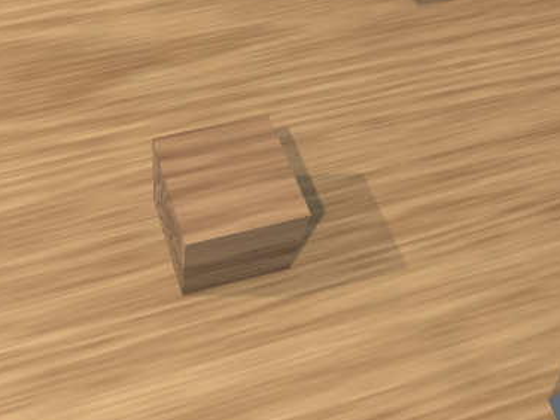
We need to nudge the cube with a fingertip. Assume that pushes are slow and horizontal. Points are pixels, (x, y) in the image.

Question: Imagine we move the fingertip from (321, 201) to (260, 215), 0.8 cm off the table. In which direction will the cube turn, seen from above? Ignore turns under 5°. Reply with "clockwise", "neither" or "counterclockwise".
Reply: neither
